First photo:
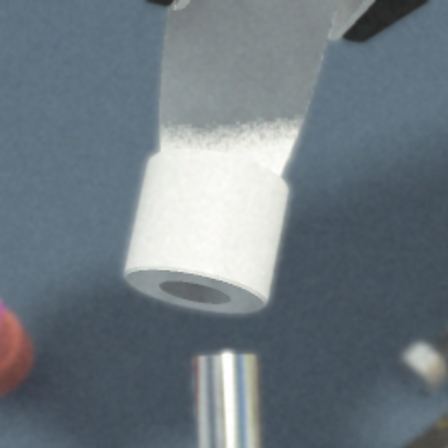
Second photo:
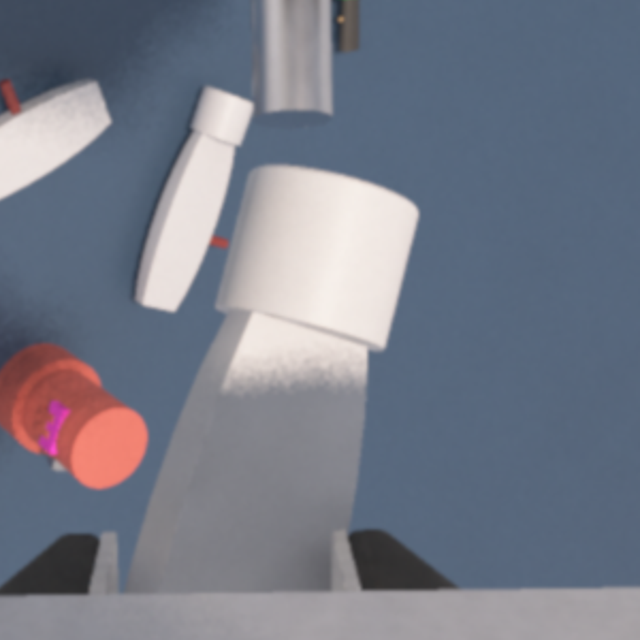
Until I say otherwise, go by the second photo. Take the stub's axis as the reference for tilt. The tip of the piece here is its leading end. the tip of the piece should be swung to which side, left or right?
left
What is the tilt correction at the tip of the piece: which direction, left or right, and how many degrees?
Left, 15°
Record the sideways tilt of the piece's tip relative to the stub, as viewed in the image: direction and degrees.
Right, 15°
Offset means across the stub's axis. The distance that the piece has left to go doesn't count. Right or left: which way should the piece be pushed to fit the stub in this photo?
It should be pushed to the left.
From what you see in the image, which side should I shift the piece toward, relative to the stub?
The left
